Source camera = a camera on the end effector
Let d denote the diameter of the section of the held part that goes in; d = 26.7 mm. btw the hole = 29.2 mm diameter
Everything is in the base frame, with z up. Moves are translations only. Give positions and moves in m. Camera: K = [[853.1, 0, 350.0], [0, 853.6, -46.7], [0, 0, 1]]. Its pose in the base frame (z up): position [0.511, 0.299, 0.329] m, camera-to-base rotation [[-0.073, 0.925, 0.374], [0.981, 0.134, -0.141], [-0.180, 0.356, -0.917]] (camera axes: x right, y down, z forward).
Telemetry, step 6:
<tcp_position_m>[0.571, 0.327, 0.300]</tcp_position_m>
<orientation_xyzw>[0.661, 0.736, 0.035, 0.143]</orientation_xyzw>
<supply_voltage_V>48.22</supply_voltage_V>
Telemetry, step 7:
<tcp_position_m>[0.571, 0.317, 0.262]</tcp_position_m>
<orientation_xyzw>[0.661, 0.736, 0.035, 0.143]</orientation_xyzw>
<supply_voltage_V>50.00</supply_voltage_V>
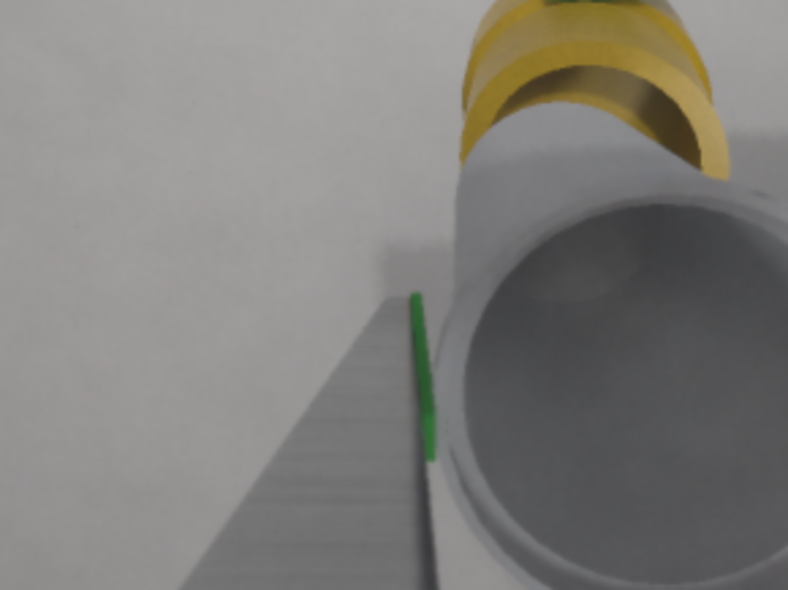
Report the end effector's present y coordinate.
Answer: 0.317 m

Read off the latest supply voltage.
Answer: 50.00 V

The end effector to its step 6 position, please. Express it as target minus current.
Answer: [0.000, 0.010, 0.038]

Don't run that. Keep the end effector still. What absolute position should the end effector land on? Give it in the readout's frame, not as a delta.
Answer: [0.571, 0.317, 0.262]
